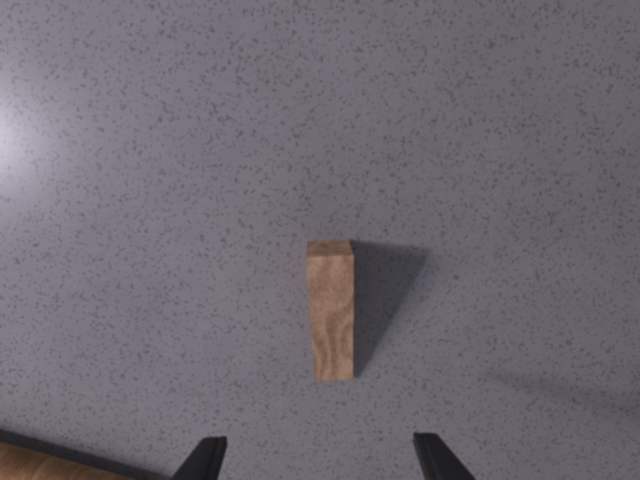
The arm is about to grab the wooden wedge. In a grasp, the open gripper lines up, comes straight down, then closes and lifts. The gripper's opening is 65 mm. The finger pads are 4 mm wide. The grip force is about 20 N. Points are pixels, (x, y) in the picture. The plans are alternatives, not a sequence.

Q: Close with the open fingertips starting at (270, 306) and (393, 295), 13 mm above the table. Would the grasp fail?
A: No

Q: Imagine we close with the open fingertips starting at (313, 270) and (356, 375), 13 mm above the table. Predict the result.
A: A finger hits the wooden wedge on the way in.

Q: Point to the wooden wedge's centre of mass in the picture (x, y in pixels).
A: (330, 299)
